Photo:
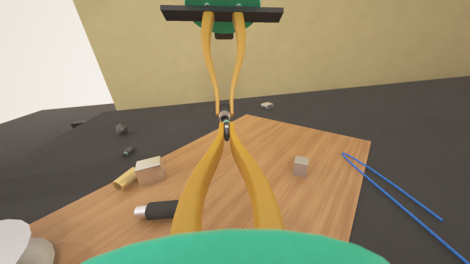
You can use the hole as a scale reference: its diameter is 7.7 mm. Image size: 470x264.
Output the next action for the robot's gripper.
Move the grasped piece 1.8 mm to the left and 2.9 mm further from the camera. Then slide it straight in.
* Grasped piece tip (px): (226, 121)
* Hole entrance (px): (224, 119)
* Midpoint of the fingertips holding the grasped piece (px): (226, 128)
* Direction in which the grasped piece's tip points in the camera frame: [-0.05, -0.50, 0.86]
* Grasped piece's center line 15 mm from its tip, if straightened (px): (226, 129)
